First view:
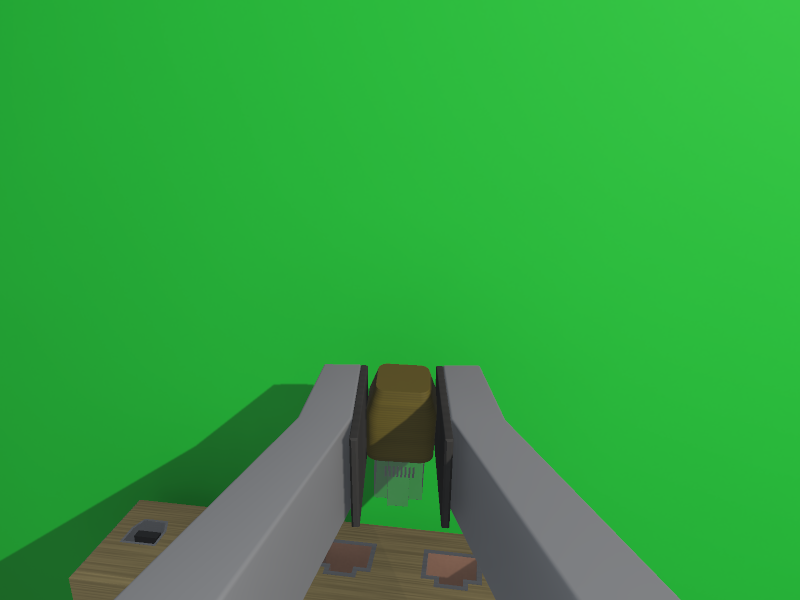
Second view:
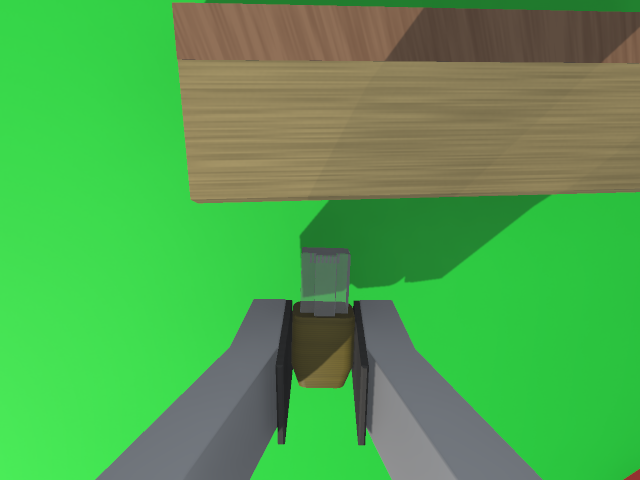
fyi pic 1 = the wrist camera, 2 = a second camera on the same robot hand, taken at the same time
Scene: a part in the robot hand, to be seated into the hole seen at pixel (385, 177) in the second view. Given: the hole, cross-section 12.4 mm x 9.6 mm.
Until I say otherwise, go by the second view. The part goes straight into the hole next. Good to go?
No. Tilt the part's back end 11 deg away from the viewer, pivoting on its tip. Roll it 5 deg clockwise, as seen from its back end. Move the part 13.3 mm to the right and 0.6 mm toward the viewer. Then guide it straight in.
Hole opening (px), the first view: (345, 554)
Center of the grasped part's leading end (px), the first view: (398, 488)
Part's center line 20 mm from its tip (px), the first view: (401, 426)
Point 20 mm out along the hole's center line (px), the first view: (344, 487)
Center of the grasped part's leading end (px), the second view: (325, 250)
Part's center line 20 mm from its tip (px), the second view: (322, 328)
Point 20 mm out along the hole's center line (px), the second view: (380, 258)
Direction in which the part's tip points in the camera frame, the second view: [0.04, -0.98, -0.20]
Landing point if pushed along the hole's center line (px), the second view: (327, 175)
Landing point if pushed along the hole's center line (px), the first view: (397, 550)
